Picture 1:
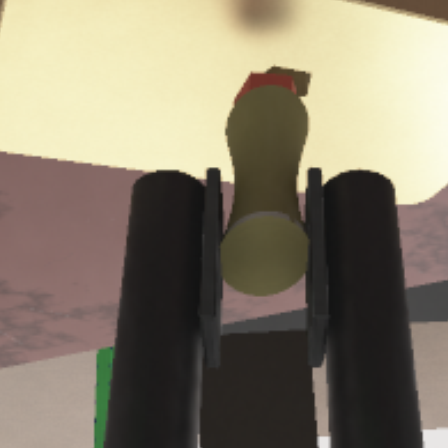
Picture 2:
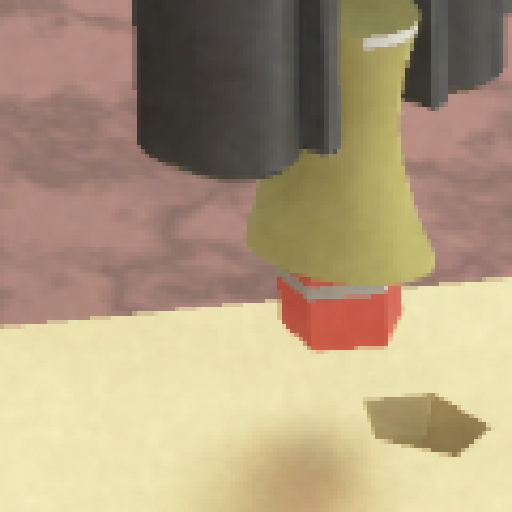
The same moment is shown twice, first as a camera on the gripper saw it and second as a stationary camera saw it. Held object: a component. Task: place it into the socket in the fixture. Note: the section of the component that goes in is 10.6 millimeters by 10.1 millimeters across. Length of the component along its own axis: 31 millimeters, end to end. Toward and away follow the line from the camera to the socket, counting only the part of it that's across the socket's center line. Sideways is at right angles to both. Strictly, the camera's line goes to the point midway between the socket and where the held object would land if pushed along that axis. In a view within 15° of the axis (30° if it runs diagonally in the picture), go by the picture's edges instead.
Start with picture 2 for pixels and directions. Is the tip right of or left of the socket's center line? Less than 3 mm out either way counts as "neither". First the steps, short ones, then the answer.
Tip at [344, 329], socket at [424, 422]
Gap along the axis ≈ 6.7 mm
Pushed straight in, it lands at [333, 393]
Its miss has a component of 93.7 px left
Scale that way ≈ 11.71 px/mm
Offset = 93.7 / 11.71 = 8.0 mm
Answer: left

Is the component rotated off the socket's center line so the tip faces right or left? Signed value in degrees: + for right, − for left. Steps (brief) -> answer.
Tip at [344, 329]
10 mm back along its center line: [337, 228]
If it were straight, that would be at [359, 232]
The difference has a component of 22.8 px left
At about 11.79 px/mm, that's 22.8 / 11.79 = 1.9 mm
Its tail end leans asin(1.9 / 10) = 11° that way, so its tip points right
Answer: 11

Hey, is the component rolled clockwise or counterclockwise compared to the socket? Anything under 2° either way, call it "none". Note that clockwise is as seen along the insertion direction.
counterclockwise

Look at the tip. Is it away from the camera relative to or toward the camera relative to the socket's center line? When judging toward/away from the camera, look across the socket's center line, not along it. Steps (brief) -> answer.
Picture 2: tip at [344, 329], socket at [424, 422]
Picture 1: tip at [268, 92], socket at [281, 84]
Let g be the gap along the axis, d the offset away from picture 2's camera, and s the offset to the right in picture 2
s ≈ -8.0 mm
In picture 2 it looks 7.0 mm out along the axis: 0.87 g + 0.49 d + 0.01 s = 7.0
In picture 1 it looks -2.2 mm across the axis (right is positive): 0.84 d + 0.54 s = -2.2
Solving: g = 6.7 mm, d = 2.5 mm
Answer: away

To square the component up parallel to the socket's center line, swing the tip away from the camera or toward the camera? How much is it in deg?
3° away

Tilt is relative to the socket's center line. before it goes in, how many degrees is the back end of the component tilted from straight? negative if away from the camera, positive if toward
-3°
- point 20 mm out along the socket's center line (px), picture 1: [289, 188]
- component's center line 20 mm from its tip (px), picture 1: [265, 192]
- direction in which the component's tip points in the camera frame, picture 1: [0.00, -0.77, 0.64]
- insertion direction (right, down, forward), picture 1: [-0.07, -0.87, 0.48]
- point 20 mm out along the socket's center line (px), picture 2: [457, 227]
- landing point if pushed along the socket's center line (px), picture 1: [265, 58]

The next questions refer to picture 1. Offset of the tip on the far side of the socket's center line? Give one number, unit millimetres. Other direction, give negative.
-8.0

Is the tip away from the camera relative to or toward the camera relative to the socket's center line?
toward

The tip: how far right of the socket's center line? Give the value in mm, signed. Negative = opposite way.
-2.3
